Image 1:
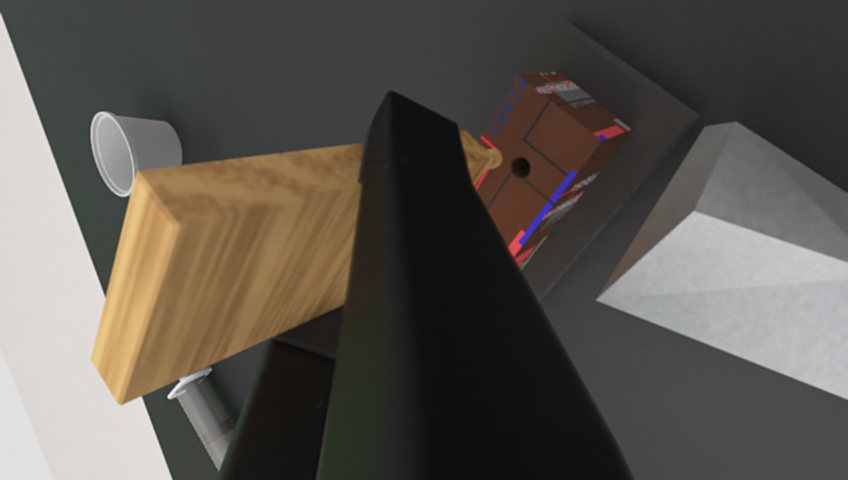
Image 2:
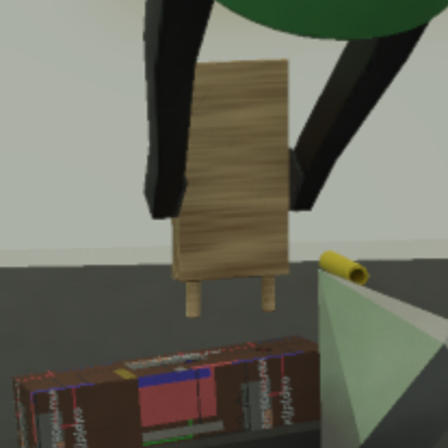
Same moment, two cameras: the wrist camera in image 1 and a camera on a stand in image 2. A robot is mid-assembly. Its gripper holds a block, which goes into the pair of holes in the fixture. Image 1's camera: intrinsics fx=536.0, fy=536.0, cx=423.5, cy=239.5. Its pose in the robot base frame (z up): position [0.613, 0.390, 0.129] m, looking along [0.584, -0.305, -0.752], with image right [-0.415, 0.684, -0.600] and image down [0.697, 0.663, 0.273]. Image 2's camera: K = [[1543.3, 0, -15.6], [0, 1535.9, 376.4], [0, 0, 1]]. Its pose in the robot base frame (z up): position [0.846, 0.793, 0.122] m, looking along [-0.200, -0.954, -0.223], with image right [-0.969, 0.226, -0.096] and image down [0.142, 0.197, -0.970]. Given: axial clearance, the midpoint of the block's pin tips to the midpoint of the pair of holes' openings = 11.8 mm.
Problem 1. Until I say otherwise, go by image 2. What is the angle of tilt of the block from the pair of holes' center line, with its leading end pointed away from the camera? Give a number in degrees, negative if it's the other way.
-2

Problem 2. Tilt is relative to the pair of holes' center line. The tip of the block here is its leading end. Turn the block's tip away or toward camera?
away

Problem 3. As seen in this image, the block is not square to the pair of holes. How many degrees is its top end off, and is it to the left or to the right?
3 degrees, to the right

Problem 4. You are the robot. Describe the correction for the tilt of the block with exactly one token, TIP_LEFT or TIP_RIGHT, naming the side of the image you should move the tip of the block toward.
TIP_RIGHT

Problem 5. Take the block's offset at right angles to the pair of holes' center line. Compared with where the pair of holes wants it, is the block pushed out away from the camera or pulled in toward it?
Pushed out

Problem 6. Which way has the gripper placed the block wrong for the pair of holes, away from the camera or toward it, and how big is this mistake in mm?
Away from the camera, 4 mm.

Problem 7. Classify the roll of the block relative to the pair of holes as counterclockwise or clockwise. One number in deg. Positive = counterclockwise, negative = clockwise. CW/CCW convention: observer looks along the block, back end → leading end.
-2

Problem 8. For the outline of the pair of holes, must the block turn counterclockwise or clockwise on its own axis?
counterclockwise
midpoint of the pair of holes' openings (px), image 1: (494, 205)
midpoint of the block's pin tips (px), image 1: (465, 198)
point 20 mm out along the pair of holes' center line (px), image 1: (449, 226)
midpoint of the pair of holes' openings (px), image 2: (227, 354)
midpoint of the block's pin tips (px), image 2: (231, 314)
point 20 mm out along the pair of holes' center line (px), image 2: (223, 291)
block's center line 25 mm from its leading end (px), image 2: (230, 234)
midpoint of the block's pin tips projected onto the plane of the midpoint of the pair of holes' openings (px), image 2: (233, 351)
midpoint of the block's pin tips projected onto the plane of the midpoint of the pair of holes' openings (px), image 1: (491, 187)

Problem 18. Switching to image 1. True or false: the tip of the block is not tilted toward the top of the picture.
True

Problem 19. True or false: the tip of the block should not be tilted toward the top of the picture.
False
